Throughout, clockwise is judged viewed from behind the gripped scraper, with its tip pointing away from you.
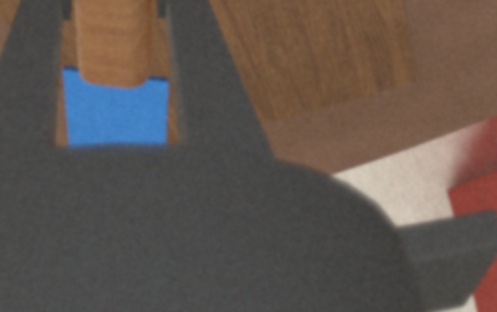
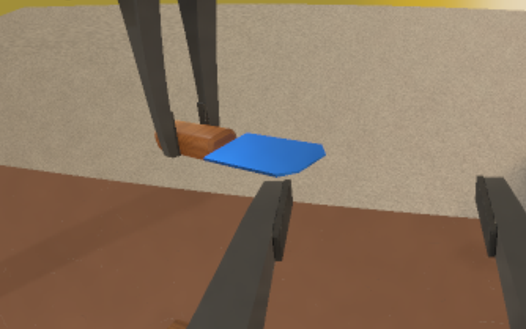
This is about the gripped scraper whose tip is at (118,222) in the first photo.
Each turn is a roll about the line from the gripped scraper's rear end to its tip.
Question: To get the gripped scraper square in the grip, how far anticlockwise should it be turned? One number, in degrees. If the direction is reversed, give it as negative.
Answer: 11
